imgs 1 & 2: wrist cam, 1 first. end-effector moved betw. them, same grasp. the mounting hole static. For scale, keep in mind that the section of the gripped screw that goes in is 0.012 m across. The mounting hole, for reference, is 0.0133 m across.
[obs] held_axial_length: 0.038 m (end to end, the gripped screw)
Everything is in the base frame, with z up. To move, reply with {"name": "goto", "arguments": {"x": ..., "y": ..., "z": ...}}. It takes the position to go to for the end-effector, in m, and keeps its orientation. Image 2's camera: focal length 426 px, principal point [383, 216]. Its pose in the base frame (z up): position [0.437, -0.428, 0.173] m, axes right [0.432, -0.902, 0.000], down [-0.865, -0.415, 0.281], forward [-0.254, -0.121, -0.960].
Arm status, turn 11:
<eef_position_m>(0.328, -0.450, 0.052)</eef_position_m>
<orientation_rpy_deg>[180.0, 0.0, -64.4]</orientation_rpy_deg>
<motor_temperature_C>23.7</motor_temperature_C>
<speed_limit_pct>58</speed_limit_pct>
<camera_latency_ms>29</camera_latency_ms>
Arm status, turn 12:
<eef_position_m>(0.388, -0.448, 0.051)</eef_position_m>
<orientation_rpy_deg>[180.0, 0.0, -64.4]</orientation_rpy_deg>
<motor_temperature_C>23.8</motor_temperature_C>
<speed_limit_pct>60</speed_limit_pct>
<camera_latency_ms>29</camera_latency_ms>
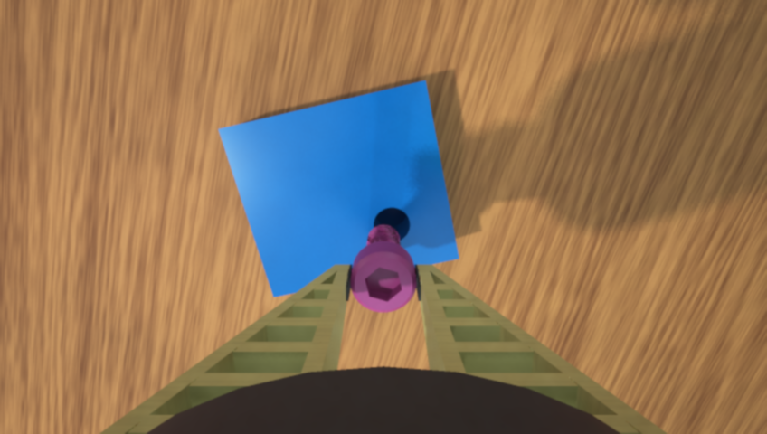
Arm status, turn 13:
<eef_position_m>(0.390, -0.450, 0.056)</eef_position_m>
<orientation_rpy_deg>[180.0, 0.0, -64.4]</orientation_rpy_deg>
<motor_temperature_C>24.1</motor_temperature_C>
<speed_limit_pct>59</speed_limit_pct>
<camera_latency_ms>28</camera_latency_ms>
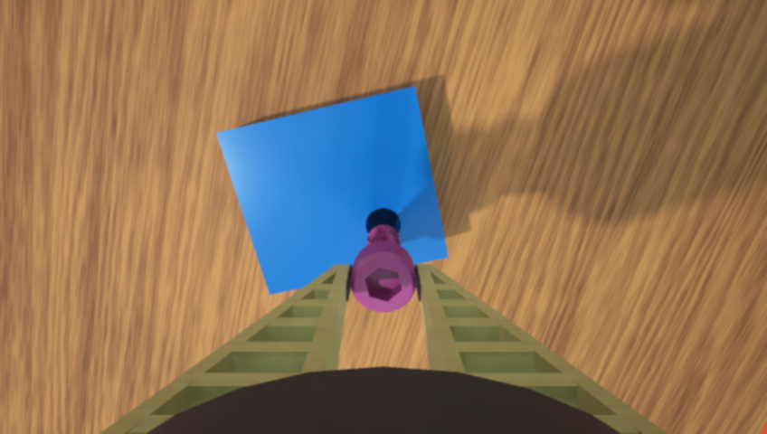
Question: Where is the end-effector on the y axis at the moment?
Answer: -0.450 m
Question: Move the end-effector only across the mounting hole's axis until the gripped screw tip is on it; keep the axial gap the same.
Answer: {"name": "goto", "arguments": {"x": 0.393, "y": -0.448, "z": 0.056}}
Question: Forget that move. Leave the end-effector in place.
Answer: {"name": "goto", "arguments": {"x": 0.390, "y": -0.450, "z": 0.056}}
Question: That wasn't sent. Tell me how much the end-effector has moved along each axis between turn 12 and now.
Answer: (0.002, -0.002, 0.005)
